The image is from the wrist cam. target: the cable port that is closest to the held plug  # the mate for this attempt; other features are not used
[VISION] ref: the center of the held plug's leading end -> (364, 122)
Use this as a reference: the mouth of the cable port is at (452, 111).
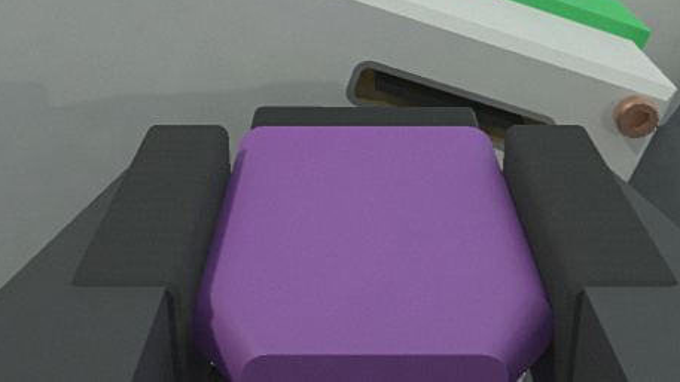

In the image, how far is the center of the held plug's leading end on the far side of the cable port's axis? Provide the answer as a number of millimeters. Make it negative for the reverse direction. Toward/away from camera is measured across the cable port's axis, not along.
-5.5

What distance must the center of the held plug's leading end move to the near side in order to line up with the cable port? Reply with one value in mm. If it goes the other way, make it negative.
-5.5

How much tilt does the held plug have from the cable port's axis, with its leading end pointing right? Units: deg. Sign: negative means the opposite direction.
0

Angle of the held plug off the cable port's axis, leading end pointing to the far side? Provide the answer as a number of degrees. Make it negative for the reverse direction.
0

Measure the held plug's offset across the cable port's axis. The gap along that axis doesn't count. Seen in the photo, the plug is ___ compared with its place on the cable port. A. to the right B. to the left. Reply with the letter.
B

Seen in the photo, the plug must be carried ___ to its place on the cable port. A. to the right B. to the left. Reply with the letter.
A

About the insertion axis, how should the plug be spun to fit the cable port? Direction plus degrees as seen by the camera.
CW 19°

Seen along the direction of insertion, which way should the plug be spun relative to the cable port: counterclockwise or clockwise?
It should be spun clockwise.

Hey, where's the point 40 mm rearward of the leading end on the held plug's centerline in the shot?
(373, 343)

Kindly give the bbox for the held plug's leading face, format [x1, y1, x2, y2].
[254, 105, 474, 139]

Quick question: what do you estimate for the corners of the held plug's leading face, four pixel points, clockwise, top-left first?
(254, 105), (474, 105), (472, 139), (255, 139)

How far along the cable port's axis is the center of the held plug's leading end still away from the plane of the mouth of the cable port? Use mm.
9.4 mm

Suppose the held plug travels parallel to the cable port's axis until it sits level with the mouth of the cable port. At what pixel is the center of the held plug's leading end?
(362, 92)

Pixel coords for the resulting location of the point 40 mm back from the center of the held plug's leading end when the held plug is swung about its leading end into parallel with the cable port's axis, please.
(373, 345)
